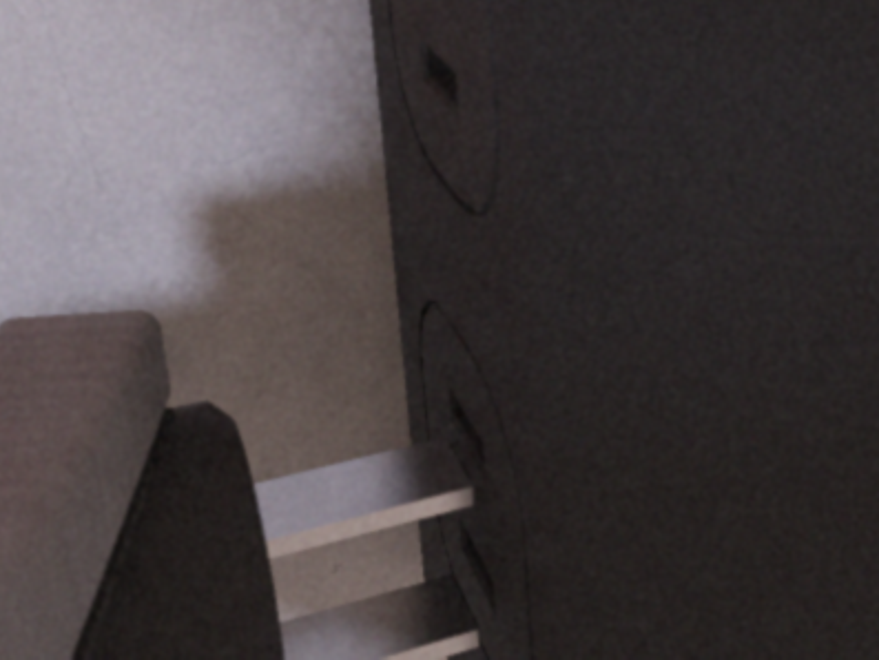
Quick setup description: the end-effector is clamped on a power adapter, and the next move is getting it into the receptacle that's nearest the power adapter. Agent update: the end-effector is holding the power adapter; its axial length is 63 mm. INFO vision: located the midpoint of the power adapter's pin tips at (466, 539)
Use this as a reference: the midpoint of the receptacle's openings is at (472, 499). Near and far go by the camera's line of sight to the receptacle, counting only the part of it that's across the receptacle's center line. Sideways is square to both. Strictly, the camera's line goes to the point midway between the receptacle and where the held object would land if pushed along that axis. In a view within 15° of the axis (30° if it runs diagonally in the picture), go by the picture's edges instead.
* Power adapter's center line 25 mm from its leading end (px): (127, 632)
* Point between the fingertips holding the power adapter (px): (123, 584)
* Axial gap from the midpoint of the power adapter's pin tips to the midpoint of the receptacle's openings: 2 mm
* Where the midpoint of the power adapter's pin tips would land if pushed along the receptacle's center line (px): (489, 532)
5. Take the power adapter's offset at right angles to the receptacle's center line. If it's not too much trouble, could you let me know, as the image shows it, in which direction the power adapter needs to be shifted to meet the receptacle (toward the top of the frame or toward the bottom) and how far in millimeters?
Toward the top of the frame, 3 mm
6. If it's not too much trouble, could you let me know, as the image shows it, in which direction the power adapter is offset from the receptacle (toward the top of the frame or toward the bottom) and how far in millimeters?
Toward the bottom of the frame, 3 mm
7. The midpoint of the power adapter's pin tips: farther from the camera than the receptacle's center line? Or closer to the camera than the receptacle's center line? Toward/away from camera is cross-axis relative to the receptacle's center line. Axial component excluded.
Closer
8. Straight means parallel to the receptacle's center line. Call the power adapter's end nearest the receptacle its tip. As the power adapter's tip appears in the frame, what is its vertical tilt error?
Tip tilted down
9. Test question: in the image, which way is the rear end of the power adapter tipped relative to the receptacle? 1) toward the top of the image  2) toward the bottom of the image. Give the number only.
1
